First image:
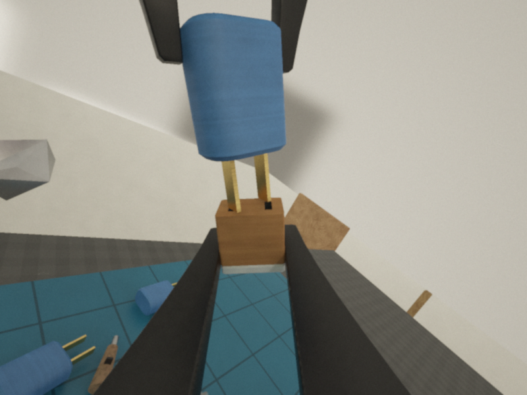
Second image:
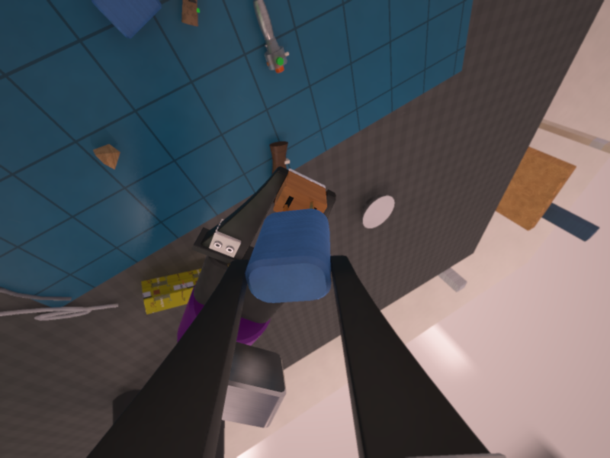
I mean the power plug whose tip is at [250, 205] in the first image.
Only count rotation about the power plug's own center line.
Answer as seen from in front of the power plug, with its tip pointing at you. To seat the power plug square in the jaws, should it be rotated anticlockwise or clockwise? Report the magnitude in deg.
Anticlockwise, 7°

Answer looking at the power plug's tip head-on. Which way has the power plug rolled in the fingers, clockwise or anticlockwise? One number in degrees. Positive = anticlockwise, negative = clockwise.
-7
